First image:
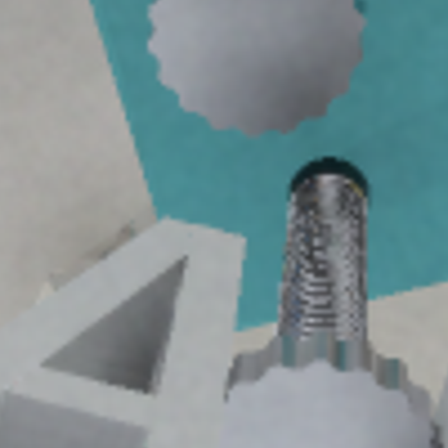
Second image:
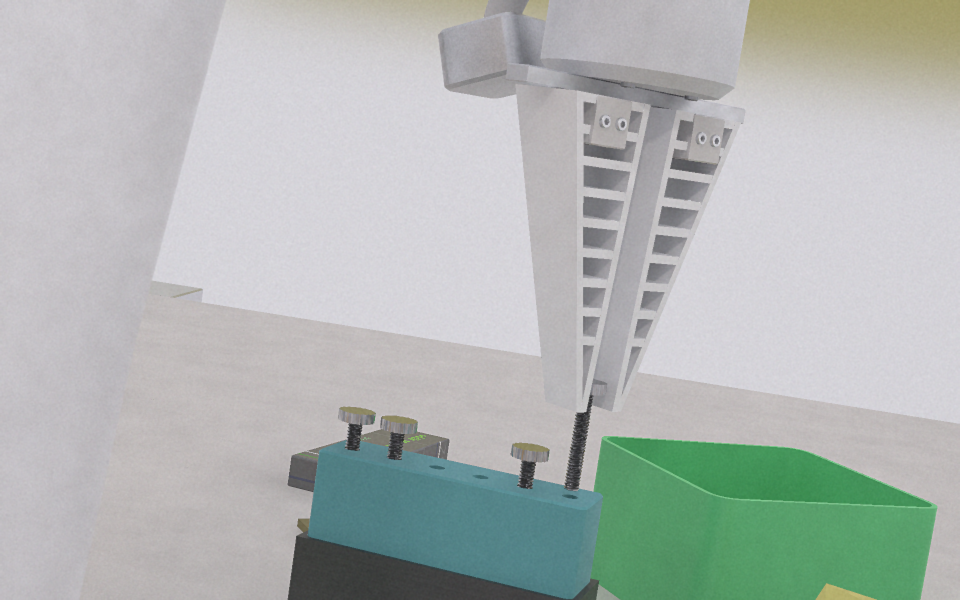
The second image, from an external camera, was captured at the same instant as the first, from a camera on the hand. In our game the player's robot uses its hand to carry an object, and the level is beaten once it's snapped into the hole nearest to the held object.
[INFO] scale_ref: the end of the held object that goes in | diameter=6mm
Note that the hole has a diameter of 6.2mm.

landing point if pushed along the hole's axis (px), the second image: [570, 496]
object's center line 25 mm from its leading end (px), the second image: [581, 423]
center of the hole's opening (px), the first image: [329, 196]
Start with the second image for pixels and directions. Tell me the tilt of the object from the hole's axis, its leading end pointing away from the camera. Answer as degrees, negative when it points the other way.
0.0
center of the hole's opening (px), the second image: [570, 496]
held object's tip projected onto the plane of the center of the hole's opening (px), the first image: [329, 195]
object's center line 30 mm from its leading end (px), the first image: [319, 388]
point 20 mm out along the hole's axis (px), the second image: [578, 444]
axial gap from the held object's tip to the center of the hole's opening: 2.8 mm
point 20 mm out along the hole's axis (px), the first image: [323, 303]
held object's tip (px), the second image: [571, 489]
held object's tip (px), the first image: [328, 209]
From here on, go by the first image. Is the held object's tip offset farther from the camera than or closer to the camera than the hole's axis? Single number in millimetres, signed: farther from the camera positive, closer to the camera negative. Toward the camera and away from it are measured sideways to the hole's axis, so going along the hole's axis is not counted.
0.0
